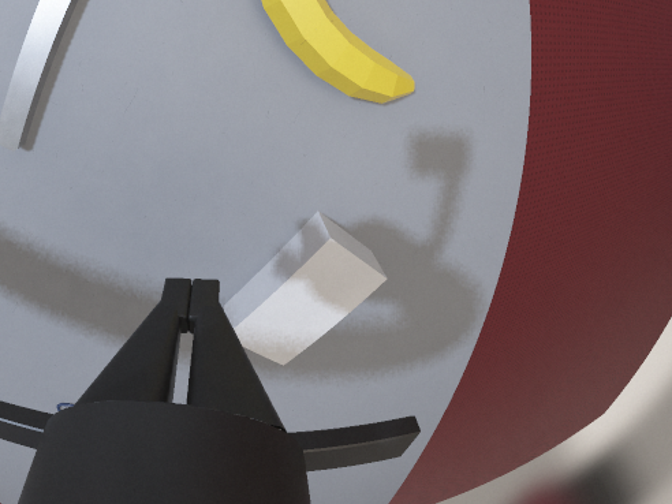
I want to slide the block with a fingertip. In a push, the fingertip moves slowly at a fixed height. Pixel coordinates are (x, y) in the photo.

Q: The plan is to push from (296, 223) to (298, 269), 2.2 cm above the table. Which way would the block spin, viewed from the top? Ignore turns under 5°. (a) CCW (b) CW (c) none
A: b
